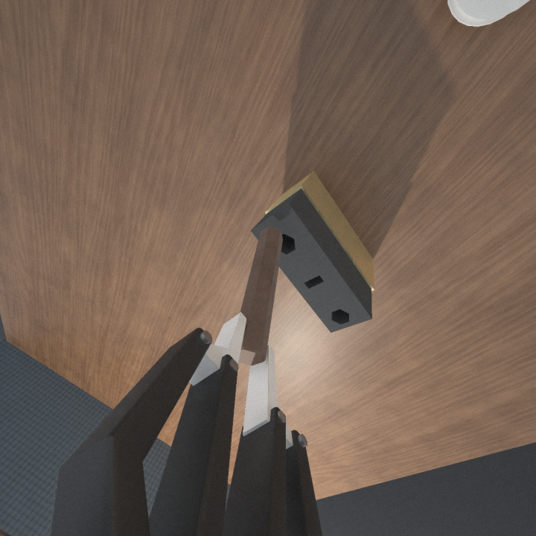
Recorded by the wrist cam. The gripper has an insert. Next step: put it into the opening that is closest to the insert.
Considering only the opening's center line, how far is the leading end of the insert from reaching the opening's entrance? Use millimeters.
11.5 mm

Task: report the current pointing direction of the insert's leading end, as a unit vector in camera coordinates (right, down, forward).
[0.13, -0.69, 0.72]

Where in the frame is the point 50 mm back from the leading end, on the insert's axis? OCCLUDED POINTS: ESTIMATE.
[263, 279]

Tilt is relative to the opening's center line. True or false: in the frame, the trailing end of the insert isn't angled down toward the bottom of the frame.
False

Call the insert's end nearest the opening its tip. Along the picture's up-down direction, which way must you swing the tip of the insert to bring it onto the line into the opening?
Downward

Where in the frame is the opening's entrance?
[285, 244]

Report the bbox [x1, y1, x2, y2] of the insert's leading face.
[262, 226, 281, 242]

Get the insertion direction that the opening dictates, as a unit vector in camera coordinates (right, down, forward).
[0.31, -0.50, 0.81]

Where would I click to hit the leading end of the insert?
[271, 234]

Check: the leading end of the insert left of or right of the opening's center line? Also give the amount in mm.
Left, 8.4 mm

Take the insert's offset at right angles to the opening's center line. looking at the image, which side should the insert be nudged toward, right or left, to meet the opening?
right

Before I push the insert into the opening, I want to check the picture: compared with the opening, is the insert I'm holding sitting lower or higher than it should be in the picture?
higher

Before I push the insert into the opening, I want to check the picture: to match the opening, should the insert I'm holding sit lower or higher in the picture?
lower

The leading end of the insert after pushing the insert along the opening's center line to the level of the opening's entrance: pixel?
[275, 229]

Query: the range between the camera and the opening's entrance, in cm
22.6 cm

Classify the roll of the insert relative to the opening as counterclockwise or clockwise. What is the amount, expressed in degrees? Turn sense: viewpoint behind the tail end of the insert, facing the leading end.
0°
